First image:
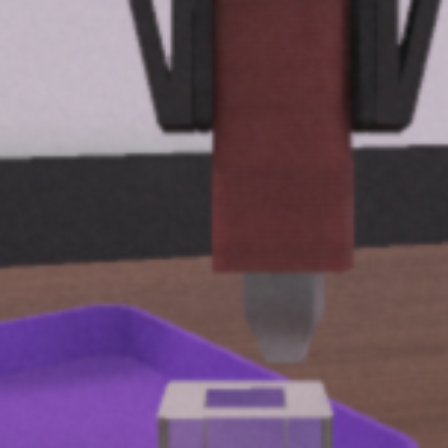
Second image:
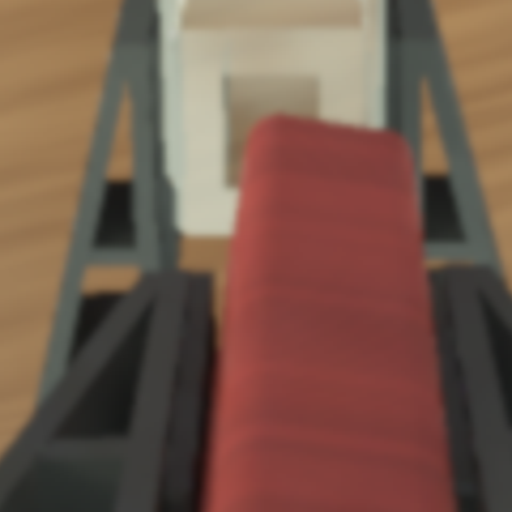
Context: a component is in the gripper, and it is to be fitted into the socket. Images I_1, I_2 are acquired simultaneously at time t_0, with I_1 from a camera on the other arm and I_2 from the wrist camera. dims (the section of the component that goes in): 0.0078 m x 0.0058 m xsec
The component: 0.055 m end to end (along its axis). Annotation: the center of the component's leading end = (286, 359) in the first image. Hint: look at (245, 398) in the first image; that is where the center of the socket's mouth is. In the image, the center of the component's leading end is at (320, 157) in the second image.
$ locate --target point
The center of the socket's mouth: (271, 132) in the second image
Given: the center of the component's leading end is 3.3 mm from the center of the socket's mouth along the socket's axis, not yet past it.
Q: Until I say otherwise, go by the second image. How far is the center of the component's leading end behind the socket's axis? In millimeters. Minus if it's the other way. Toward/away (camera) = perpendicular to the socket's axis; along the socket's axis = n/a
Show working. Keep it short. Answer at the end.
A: The second image: tip at (320, 157), socket at (271, 132)
The first image: tip at (286, 359), socket at (245, 398)
Let g be the gap along the axis, d the offset away from the second image's camera, and s the offset to the right in the second image
s ≈ 3.4 mm
In the second image it looks 1.6 mm out along the axis: 0.44 g + 0.9 d - 0.03 s = 1.6
In the first image it looks 3.1 mm out along the axis: 0.98 g - 0.19 d - 0.01 s = 3.1
Solving: g = 3.3 mm, d = 0.3 mm
Final answer: 0.3
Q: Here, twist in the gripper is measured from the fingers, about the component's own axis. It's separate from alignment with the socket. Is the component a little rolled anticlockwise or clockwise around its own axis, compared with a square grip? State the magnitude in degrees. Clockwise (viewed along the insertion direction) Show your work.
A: Across its tip, its midline runs from (300, 154) to (339, 160)
Square in the fingers, that would run from (300, 157) to (339, 156)
So it's rolled about 10° clockwise
Final answer: 10° clockwise
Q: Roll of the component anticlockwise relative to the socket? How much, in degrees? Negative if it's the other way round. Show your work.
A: Across its tip, its midline runs from (300, 154) to (339, 160)
Matched to the socket, that would run from (300, 157) to (339, 156)
So it's rolled about 10° clockwise
Final answer: -10
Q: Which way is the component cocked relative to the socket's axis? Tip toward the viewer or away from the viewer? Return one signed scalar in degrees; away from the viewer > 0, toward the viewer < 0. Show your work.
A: If it were straight, the component would be seen about 27° from end-on
It's seen about 25° from end-on
Its tail end leans 27 - 25 = 2° toward the viewer, so its tip points away from the viewer
Final answer: 2
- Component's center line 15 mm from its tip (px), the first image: (284, 181)
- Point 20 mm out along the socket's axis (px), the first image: (244, 161)
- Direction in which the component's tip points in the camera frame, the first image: [0.01, 1.00, -0.03]
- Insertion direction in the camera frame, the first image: [0.00, 1.00, 0.01]
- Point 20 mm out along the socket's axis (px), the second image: (264, 282)
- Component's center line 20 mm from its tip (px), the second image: (320, 304)
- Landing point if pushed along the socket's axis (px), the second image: (319, 135)
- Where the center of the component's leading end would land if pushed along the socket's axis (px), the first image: (286, 398)
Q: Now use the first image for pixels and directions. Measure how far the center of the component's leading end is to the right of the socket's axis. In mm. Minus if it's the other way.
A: 3.4
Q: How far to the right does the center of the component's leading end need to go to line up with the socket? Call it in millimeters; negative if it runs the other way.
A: -3.4
